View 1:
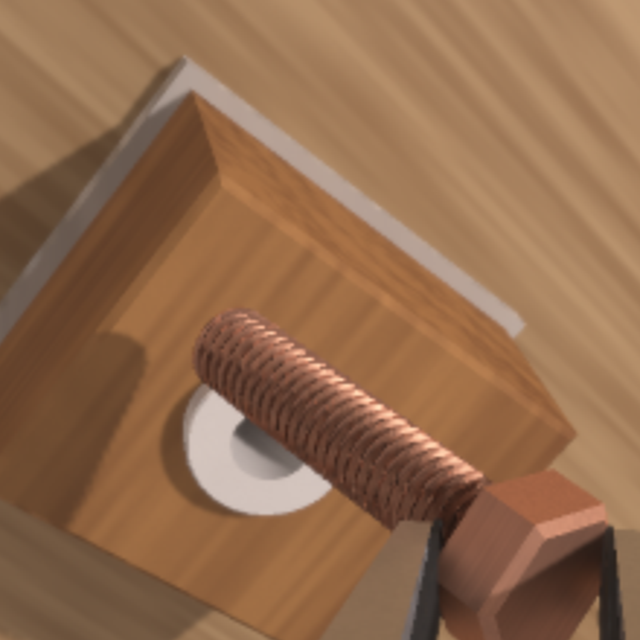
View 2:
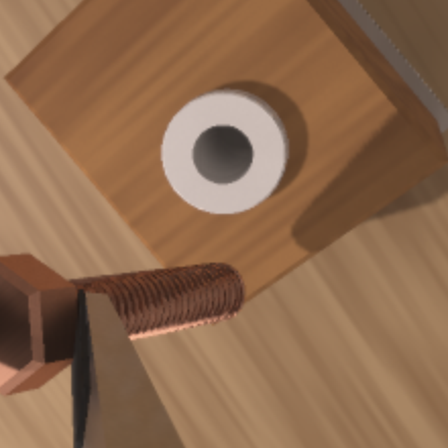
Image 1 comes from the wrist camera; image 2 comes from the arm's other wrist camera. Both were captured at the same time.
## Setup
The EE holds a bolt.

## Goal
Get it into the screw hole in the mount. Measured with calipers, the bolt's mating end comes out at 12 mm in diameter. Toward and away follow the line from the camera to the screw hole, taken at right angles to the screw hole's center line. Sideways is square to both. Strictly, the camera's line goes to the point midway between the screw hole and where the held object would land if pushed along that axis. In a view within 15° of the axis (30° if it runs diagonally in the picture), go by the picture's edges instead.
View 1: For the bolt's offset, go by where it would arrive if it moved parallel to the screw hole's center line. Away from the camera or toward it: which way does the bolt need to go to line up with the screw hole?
away
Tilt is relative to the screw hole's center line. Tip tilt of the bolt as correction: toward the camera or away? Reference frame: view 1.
As correction, the tip should be tilted 12° away from the camera.
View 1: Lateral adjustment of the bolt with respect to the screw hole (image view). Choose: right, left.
Right
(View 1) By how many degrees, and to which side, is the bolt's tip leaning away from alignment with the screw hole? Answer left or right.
26 degrees, left
